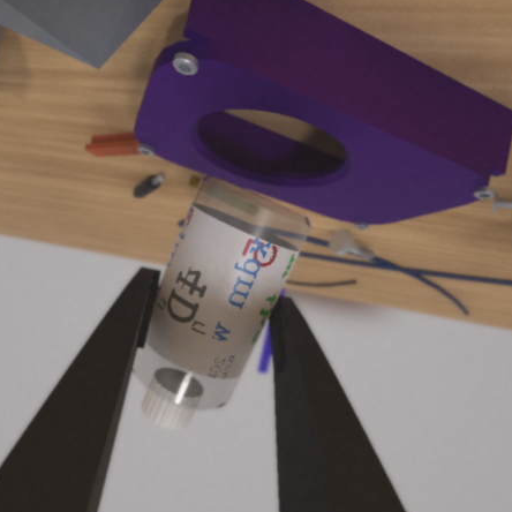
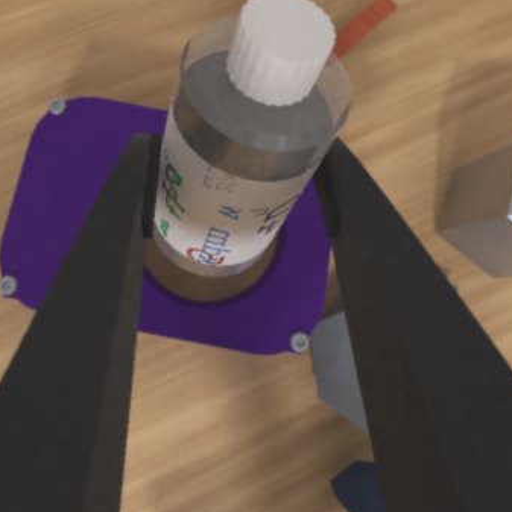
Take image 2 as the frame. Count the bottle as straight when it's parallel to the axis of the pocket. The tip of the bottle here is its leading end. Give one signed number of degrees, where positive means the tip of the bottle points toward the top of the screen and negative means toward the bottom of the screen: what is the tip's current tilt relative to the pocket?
-20

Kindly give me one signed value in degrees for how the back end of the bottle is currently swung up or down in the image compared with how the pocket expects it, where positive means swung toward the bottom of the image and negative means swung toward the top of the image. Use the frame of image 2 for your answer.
-20°

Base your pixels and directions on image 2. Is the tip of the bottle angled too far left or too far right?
Too far left

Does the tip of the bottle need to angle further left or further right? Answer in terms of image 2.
Further right
